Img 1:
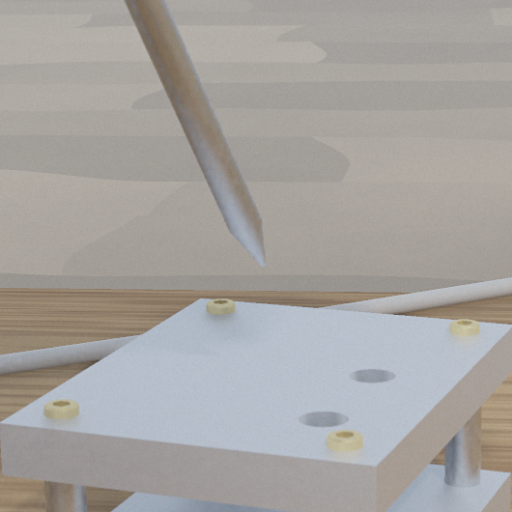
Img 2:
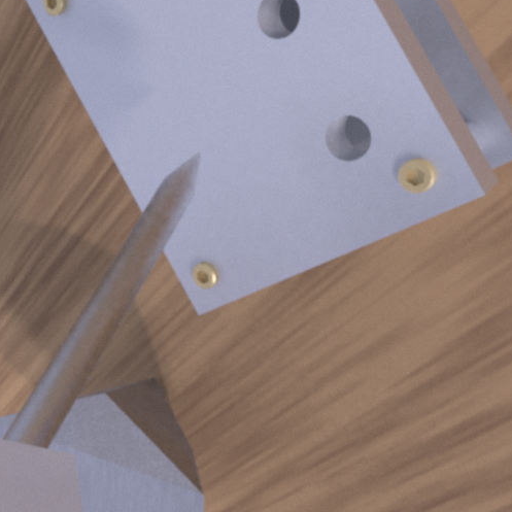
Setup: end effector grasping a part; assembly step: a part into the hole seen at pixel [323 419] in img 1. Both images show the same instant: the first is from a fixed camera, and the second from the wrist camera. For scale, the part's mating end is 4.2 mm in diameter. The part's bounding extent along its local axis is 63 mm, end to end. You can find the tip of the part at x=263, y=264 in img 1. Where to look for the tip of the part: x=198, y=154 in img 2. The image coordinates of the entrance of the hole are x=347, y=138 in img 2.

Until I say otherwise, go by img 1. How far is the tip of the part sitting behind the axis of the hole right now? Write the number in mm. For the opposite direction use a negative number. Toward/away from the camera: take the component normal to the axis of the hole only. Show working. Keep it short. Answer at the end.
Img 1: tip at x=263, y=264, hole at x=323, y=419
Img 2: tip at x=198, y=154, hole at x=347, y=138
Let g be the gap along the axis, d the offset away from img 1's camera, and s the offset to the right in img 1
s ≈ -6.9 mm
In img 1 it looks 18.7 mm out along the axis: 0.95 g + 0.31 d + 0.01 s = 18.7
In img 2 it looks -6.8 mm across the axis (down is positive): -0.93 d - 0.37 s = -6.8
Solving: g = 16.5 mm, d = 10.1 mm
Answer: 10.1
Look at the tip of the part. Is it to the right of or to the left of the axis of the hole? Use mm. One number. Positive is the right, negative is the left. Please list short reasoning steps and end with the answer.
Tip at x=263, y=264, hole at x=323, y=419
Gap along the axis ≈ 16.4 mm
Pushed straight in, it lands at x=265, y=394
Its miss has a component of 57.4 px to the left
Scale that way ≈ 8.28 px/mm
Offset = 57.4 / 8.28 = 6.9 mm
Answer: -6.9
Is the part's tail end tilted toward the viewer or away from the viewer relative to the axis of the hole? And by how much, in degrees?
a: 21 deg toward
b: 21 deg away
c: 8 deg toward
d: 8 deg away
a
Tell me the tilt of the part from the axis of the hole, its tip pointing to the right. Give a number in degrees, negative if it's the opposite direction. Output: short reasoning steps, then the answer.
Tip at x=263, y=264
30 mm back along its center line: x=170, y=58
If it were straight, that would be at x=259, y=14
The difference has a component of 86.3 px to the left
At about 8.73 px/mm, that's 86.3 / 8.73 = 9.9 mm
Its tail end leans asin(9.9 / 30) = 19° that way, so its tip points to the right
Answer: 19
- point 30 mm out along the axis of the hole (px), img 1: x=321, y=169
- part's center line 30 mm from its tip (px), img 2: x=84, y=345
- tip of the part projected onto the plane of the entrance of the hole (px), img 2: x=260, y=128
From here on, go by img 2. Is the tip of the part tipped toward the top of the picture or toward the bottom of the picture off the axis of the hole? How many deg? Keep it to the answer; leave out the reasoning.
up, 27 deg
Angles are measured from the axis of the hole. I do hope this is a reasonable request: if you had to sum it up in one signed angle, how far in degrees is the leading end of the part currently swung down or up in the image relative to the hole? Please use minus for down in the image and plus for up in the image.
+27°
